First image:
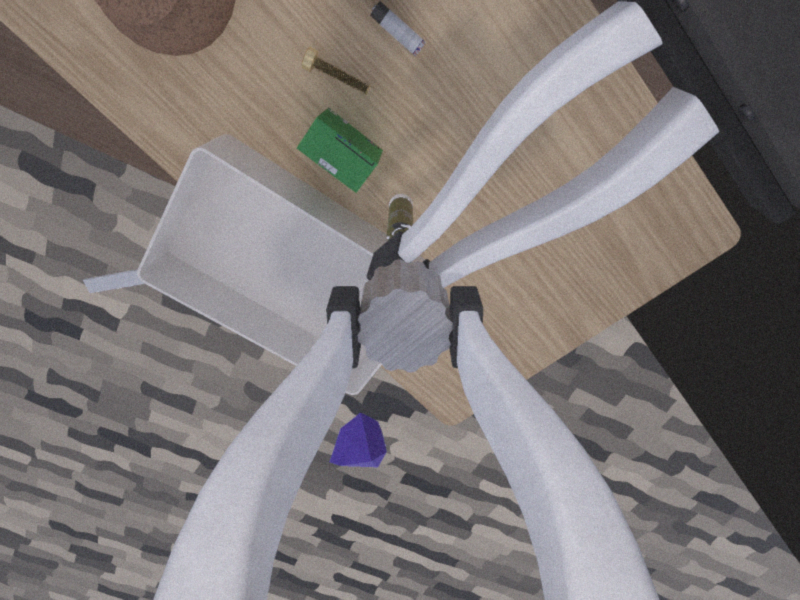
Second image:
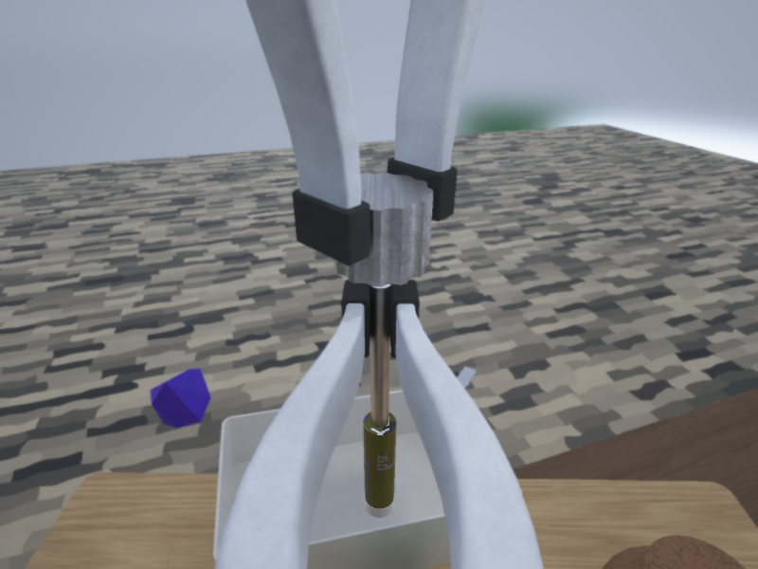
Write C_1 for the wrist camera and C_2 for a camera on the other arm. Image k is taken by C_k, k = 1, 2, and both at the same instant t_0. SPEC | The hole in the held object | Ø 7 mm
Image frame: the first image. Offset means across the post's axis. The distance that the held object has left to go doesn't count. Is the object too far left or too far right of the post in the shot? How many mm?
Right, 1.8 mm

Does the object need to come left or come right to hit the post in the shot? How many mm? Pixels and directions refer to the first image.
Left, 1.8 mm

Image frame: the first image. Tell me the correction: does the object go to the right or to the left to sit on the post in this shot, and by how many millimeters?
To the left, 1.8 millimeters

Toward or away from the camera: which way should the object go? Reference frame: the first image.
Away from the camera
